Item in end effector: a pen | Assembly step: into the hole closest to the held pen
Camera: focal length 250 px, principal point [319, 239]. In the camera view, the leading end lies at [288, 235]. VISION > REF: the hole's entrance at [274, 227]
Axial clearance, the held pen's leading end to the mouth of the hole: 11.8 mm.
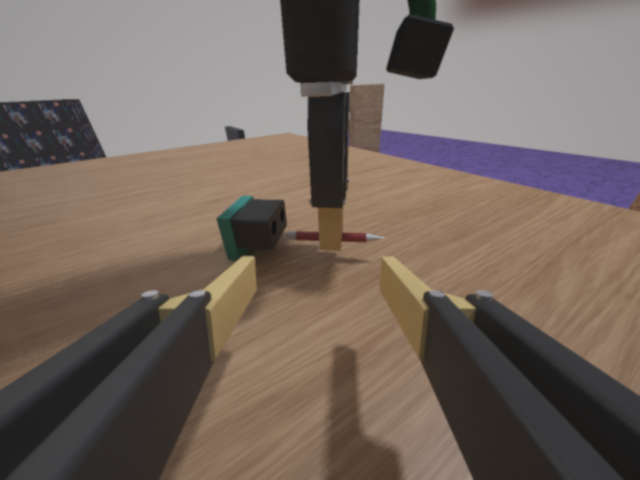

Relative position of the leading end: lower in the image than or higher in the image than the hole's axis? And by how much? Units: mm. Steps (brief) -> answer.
Leading end at [288, 235], hole at [274, 227]
Gap along the axis ≈ 11.8 mm
Pushed straight in, it lands at [276, 234]
Its miss has a component of 7.3 px toward the bottom of the picture
Scale that way ≈ 1.08 px/mm
Offset = 7.3 / 1.08 = 6.8 mm
Final answer: lower, 6.8 mm
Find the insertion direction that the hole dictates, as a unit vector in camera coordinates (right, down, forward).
[-0.99, -0.05, 0.16]
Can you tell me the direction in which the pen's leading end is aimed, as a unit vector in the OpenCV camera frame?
[-0.98, -0.03, 0.18]
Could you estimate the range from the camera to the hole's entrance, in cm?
23.3 cm
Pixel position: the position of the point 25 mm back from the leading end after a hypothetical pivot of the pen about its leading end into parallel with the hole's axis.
[314, 236]
